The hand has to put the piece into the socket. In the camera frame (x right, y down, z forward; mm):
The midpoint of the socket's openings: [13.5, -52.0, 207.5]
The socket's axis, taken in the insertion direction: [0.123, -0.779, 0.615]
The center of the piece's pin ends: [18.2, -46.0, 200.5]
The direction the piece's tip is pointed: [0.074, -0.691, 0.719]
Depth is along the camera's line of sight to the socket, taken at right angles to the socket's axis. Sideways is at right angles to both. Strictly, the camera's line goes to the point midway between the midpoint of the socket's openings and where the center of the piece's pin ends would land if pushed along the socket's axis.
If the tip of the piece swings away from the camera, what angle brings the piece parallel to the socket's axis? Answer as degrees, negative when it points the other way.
-7.9
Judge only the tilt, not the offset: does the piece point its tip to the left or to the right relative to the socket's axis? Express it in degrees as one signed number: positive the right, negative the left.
-2.4
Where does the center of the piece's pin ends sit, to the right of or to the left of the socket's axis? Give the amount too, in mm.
right, 5.7 mm
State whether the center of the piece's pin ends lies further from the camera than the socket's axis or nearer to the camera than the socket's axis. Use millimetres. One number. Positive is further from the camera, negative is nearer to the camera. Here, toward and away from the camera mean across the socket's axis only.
-2.0
